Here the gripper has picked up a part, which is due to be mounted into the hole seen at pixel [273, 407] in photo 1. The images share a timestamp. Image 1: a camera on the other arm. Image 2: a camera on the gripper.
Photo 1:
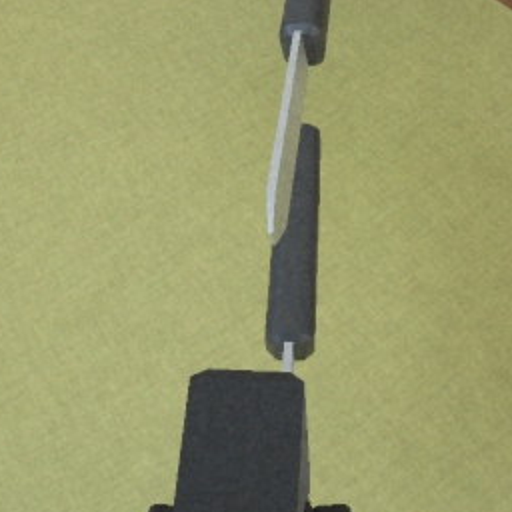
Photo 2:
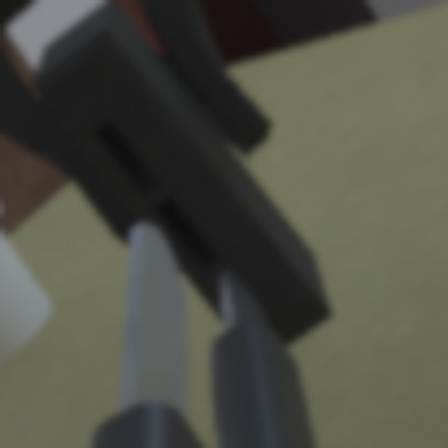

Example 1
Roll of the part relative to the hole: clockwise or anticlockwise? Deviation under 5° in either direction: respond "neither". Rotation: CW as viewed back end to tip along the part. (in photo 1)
Clockwise
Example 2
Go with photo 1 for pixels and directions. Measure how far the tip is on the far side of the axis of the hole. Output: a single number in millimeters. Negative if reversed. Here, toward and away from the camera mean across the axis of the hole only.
6.0
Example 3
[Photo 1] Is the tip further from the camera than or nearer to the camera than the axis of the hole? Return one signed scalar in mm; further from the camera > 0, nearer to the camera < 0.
6.0
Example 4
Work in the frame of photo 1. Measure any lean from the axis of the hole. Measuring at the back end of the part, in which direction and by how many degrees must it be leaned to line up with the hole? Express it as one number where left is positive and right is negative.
+4°
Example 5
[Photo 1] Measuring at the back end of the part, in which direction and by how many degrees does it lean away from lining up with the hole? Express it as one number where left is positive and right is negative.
-4°
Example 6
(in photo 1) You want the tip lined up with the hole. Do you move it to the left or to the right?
Right
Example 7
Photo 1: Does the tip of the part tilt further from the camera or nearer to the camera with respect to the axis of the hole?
Nearer
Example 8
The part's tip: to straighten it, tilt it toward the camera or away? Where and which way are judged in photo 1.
Away, by 4°.
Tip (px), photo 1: (272, 239)
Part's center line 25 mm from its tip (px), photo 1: (285, 151)
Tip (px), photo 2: (160, 239)
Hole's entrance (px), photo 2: (127, 158)
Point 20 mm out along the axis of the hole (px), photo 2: (124, 189)
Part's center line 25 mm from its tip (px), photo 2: (158, 311)
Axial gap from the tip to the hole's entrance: 38.6 mm
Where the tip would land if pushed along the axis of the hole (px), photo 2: (160, 172)
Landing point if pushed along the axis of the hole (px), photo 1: (258, 416)
